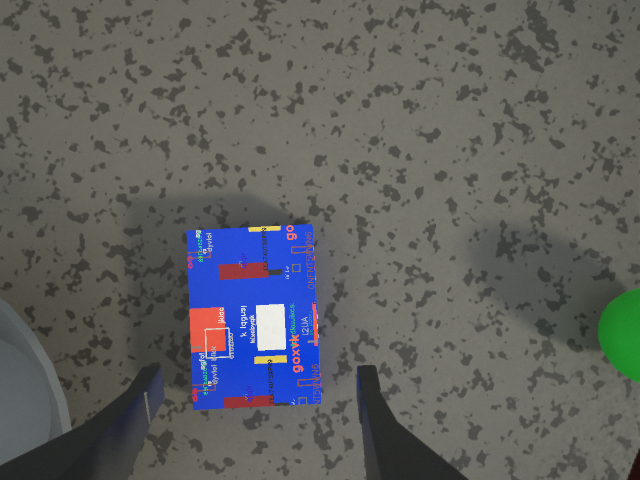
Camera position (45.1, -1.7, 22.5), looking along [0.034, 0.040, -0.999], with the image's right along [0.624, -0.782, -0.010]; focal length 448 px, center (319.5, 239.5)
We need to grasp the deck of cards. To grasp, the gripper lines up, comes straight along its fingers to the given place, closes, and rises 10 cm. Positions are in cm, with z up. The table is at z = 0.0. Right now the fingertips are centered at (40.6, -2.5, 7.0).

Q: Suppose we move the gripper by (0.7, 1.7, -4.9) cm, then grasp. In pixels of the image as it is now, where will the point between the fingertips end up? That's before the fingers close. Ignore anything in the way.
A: (256, 317)

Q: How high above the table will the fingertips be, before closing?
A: 2.1 cm

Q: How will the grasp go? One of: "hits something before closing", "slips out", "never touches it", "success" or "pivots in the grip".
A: never touches it

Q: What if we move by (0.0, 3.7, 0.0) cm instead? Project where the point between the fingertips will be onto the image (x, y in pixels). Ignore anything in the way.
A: (176, 313)

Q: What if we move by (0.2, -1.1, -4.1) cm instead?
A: (295, 370)

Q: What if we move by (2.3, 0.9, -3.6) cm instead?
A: (289, 302)

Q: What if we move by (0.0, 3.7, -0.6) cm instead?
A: (181, 310)

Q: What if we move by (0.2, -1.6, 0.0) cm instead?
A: (299, 407)

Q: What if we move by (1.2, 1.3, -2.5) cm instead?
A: (261, 321)
